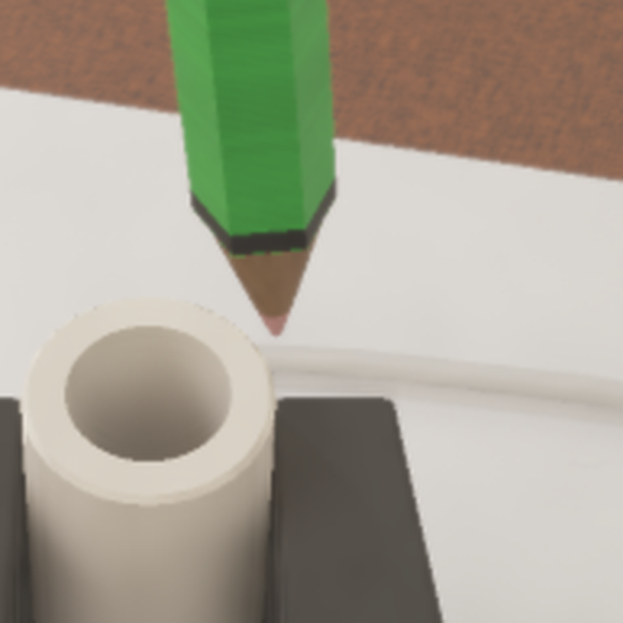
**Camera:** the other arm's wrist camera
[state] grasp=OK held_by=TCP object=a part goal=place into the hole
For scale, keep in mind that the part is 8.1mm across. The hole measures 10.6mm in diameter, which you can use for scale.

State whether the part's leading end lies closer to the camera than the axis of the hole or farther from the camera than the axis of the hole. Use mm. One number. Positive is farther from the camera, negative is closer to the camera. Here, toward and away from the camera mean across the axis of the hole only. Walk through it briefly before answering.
Leading end at (276, 330), hole at (148, 391)
Gap along the axis ≈ 10.1 mm
Pushed straight in, it lands at (270, 440)
Its miss has a component of 43.9 px closer to the camera
Scale that way ≈ 13.14 px/mm
Offset = 43.9 / 13.14 = 3.3 mm
Answer: -3.3

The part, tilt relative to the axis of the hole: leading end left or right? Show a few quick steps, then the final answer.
Leading end at (276, 330)
20 mm back along its center line: (255, 98)
If it were straight, that would be at (289, 80)
The difference has a component of 33.9 px left
At about 18.79 px/mm, that's 33.9 / 18.79 = 1.8 mm
Its rear end leans asin(1.8 / 20) = 5° that way, so its leading end points right
Answer: Right

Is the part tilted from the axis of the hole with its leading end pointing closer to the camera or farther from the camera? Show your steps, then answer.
Leading end at (276, 330)
20 mm back along its center line: (255, 98)
If it were straight, that would be at (289, 80)
The difference has a component of 17.8 px closer to the camera
At about 12.97 px/mm, that's 17.8 / 12.97 = 1.4 mm
Its rear end leans asin(1.4 / 20) = 4° that way, so its leading end points farther from the camera
Answer: Farther
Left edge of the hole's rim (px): (64, 388)
